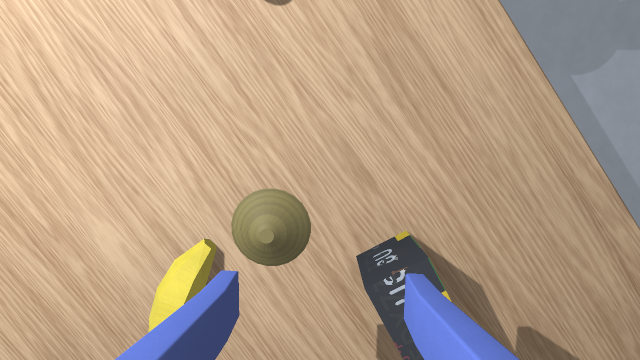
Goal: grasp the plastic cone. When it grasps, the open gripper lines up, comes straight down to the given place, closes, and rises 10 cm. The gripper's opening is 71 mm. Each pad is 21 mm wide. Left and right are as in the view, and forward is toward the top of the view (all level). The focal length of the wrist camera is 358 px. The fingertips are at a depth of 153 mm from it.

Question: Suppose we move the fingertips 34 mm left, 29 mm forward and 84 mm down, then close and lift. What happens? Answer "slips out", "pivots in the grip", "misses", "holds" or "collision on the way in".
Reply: misses

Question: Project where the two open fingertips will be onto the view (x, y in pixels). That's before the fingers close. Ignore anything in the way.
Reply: [215, 194] and [324, 195]

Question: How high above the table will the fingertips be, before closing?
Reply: 13 mm

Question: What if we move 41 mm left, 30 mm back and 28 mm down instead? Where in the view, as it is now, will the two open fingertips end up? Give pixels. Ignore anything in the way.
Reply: [173, 324] and [310, 327]

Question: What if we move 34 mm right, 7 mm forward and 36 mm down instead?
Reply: [319, 250] and [454, 252]

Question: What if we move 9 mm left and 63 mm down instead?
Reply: [248, 247] and [366, 249]

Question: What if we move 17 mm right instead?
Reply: [277, 294] and [443, 297]

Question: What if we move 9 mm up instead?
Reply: [233, 303] and [409, 306]

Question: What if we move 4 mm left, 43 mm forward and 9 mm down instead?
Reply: [231, 191] and [393, 193]

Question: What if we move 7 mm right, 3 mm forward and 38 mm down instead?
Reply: [269, 258] and [403, 260]
